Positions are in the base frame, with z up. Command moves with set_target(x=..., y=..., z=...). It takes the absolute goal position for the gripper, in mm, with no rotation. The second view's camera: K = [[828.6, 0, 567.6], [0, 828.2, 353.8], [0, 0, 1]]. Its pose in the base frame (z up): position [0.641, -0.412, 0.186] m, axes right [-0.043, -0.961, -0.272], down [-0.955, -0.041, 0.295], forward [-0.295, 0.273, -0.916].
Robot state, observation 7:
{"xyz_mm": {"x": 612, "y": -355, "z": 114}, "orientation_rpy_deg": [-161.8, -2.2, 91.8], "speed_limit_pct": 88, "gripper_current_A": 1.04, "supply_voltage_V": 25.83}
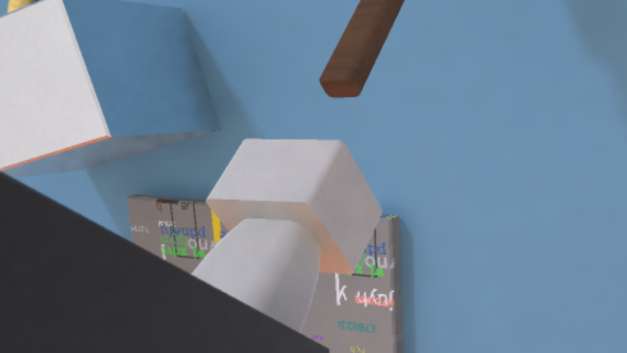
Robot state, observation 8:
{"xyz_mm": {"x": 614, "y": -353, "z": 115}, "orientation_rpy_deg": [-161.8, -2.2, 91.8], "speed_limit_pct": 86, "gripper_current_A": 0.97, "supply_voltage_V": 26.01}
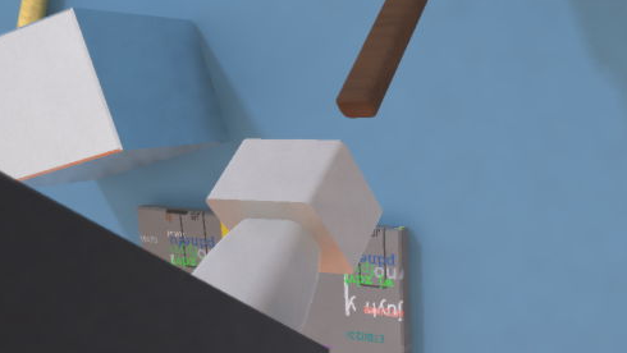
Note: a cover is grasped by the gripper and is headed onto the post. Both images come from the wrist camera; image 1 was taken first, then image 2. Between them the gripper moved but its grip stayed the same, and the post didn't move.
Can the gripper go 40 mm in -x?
set_target(x=574, y=-353, z=115)
